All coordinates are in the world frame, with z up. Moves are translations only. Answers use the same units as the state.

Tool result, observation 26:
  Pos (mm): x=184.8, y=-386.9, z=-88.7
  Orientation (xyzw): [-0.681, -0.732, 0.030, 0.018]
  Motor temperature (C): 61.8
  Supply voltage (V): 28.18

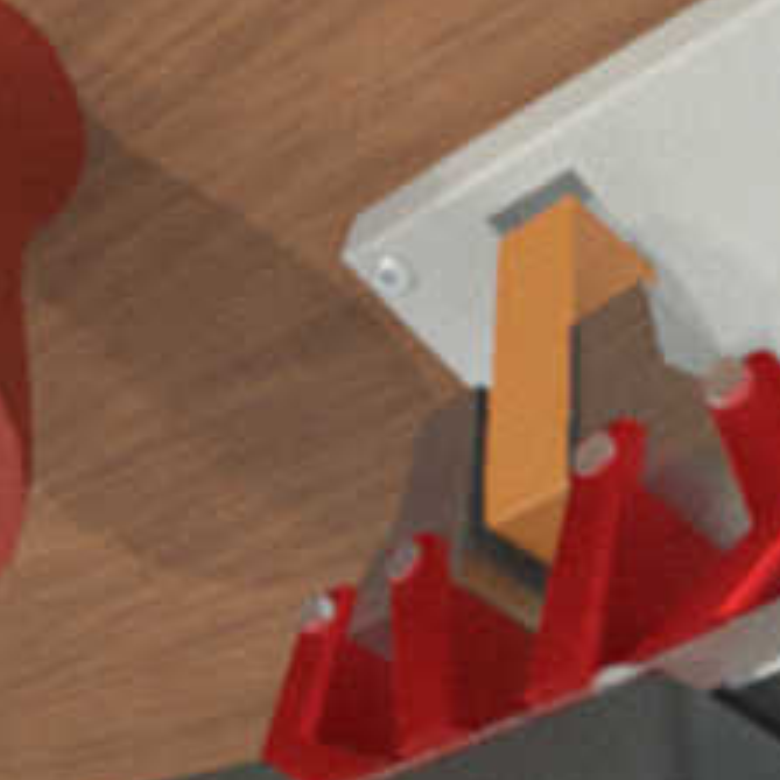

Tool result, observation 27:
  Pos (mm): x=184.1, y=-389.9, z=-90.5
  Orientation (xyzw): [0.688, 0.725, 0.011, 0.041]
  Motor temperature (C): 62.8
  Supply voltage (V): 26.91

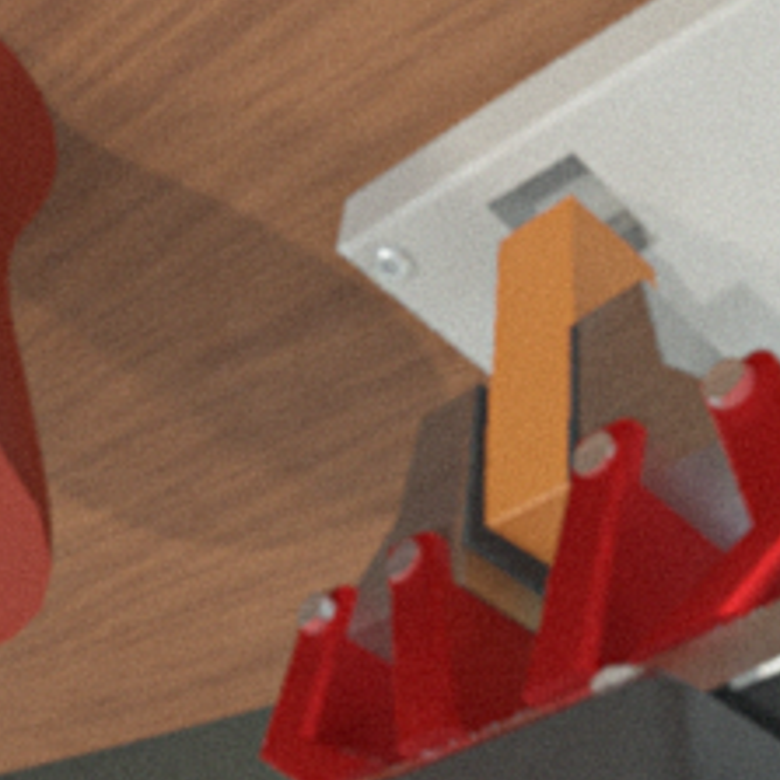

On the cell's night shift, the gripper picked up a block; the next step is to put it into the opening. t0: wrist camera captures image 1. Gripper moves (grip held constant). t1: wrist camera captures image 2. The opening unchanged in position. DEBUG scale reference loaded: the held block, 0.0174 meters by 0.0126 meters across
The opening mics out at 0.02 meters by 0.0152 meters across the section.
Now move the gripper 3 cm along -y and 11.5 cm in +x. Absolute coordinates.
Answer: x=299.1, y=-419.9, z=-90.5

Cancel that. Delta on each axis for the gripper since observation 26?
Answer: x=-0.7, y=-3.0, z=-1.8

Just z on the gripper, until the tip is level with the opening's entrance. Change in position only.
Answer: x=0.0, y=0.0, z=-5.5
